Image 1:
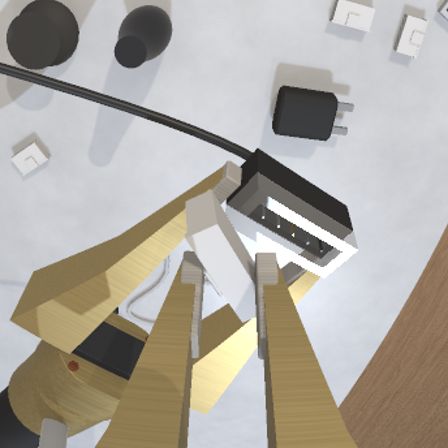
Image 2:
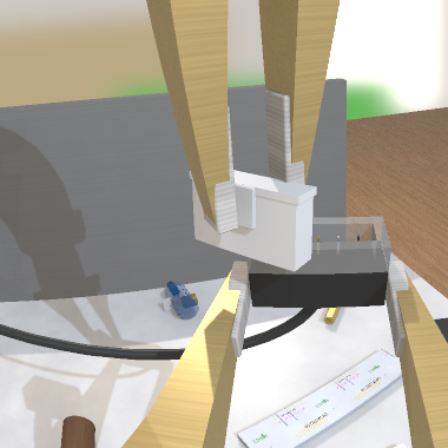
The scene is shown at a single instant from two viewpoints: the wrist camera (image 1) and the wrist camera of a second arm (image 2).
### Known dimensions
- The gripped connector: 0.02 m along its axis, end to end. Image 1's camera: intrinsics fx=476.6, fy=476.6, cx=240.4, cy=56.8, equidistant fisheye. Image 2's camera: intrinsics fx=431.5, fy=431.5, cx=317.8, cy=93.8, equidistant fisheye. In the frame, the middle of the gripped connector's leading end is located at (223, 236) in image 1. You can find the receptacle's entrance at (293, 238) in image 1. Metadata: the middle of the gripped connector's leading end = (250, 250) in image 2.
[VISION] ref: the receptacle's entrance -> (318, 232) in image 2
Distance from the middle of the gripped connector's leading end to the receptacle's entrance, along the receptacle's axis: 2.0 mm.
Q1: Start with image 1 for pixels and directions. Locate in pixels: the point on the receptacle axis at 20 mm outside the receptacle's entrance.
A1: (298, 285)
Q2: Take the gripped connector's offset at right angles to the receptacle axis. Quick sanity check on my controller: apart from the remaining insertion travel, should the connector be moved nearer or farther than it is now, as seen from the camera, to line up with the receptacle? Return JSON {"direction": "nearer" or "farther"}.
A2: {"direction": "farther"}
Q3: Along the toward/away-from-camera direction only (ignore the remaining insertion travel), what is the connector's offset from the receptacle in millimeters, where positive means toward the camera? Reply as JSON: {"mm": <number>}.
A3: {"mm": 3.0}
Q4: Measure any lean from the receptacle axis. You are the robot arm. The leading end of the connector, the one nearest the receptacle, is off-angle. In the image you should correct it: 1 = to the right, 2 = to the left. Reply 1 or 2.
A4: 1
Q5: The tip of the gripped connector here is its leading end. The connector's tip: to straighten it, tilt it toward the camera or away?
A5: Toward, by 7.9°.
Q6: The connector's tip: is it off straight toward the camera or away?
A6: Away, by 7.9°.
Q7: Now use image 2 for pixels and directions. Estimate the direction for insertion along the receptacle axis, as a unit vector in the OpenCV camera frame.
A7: [0.00, 0.95, 0.30]
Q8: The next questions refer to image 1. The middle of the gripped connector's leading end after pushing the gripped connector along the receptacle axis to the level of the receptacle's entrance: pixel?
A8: (223, 232)
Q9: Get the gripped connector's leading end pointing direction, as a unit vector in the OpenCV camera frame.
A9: [-0.13, -0.21, 0.97]
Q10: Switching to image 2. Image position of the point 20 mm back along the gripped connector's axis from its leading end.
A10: (249, 180)
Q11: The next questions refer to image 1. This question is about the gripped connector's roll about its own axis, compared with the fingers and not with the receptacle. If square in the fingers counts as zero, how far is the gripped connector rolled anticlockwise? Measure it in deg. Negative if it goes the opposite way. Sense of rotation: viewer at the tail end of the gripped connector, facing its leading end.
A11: 26.1
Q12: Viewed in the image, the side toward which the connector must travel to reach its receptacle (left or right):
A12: Right
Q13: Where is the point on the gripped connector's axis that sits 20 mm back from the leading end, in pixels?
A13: (230, 276)
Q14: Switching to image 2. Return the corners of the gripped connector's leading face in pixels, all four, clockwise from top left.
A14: (195, 239), (214, 230), (311, 259), (295, 272)
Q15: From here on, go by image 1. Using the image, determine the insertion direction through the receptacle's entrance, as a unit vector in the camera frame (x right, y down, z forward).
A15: [0.02, -0.35, 0.94]
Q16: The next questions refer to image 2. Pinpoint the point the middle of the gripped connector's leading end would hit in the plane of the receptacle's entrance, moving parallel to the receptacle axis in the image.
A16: (250, 255)
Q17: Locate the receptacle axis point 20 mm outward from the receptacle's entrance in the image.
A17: (318, 173)
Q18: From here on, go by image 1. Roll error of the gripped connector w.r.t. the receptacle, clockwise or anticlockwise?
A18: clockwise
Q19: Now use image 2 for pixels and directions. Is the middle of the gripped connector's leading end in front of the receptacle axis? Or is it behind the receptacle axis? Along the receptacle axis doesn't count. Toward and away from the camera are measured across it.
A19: in front
